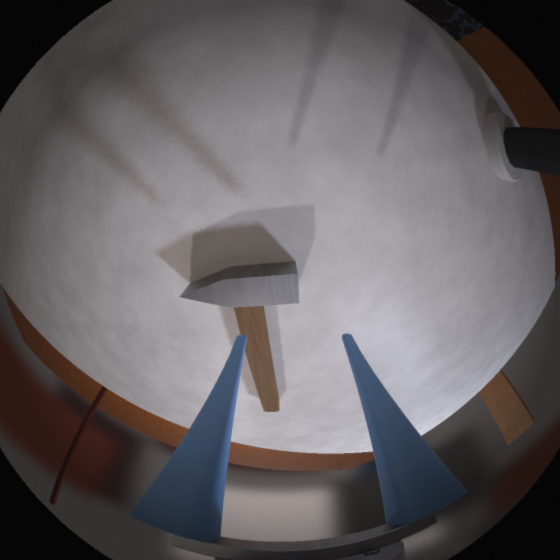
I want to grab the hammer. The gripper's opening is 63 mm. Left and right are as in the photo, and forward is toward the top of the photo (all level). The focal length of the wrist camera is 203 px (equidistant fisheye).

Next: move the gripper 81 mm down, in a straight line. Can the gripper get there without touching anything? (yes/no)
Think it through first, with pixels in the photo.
Path of the gripper's tip: (295, 338) to (289, 281)
Height above the table: 67 mm to -14 mm
After 40 mm, a finger hits the hammer at (248, 306).
Answer: no

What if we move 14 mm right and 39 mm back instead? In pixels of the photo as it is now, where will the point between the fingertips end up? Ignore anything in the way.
(310, 373)

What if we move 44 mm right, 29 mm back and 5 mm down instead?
(348, 358)
